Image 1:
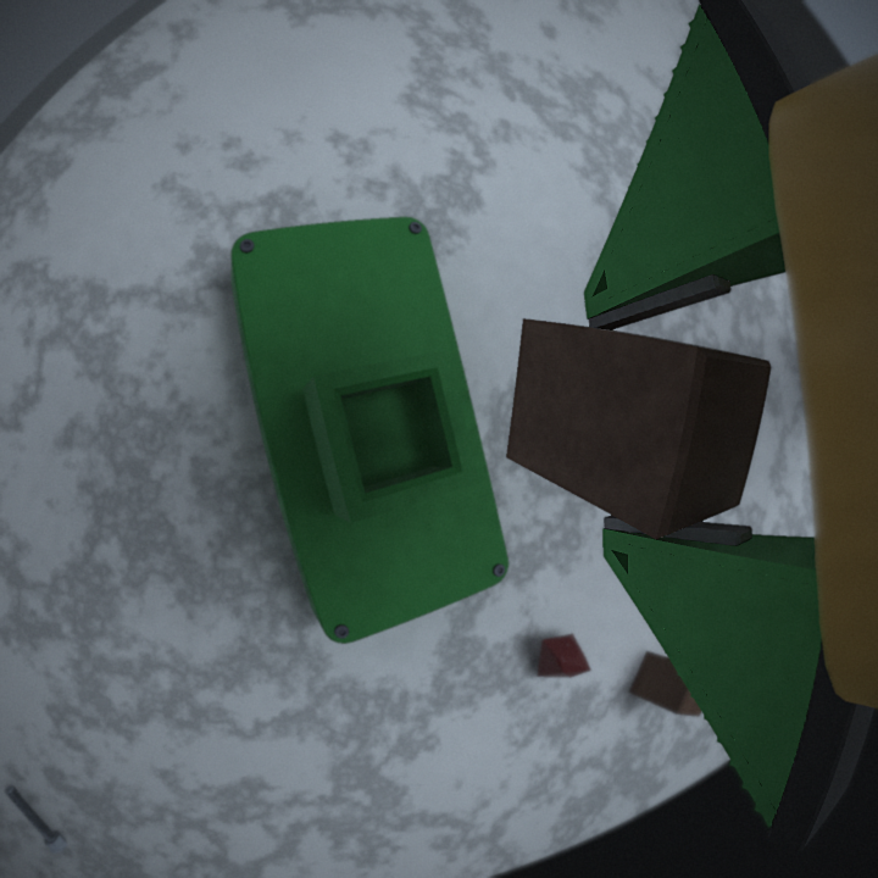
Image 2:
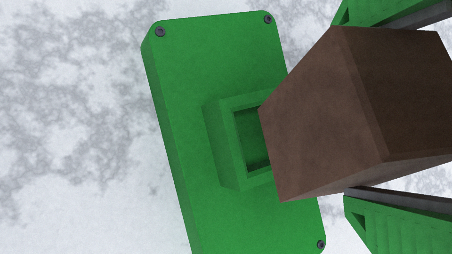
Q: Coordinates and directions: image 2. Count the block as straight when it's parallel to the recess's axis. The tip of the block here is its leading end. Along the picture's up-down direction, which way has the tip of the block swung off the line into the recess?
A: Downward
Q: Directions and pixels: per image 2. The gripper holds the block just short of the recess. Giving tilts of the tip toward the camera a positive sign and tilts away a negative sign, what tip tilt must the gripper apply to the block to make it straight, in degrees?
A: +5°
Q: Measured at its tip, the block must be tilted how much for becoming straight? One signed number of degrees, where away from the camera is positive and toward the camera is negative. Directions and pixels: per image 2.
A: -5°
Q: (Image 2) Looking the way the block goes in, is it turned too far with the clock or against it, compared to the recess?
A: With it
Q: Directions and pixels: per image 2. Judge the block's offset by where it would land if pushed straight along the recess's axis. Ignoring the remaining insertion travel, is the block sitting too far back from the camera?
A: No.
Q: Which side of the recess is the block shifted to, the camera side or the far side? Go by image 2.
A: The camera side, 17 mm.
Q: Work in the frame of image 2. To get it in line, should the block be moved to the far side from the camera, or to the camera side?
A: To the far side from the camera, 17 mm.
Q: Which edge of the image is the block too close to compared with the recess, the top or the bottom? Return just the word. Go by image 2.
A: bottom
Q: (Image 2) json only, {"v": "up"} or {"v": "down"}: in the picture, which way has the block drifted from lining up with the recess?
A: {"v": "down"}
